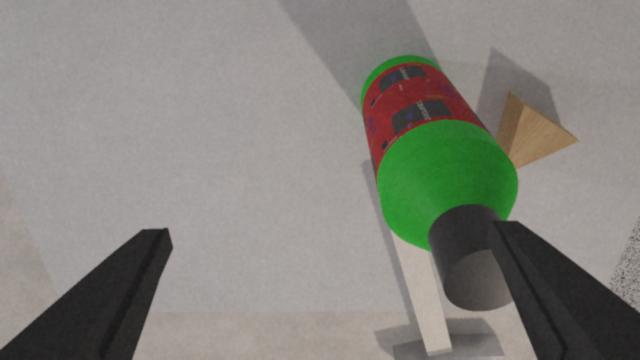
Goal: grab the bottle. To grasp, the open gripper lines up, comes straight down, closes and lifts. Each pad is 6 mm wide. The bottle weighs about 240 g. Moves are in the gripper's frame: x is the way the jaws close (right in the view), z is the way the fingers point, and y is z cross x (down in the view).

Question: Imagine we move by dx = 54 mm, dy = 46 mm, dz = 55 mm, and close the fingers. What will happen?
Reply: It's held firmly, and lifts cleanly.

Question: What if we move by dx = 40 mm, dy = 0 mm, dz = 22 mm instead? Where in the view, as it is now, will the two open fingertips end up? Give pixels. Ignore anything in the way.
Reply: [351, 178] and [617, 172]

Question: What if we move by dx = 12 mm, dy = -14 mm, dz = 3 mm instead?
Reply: [221, 172] and [556, 163]
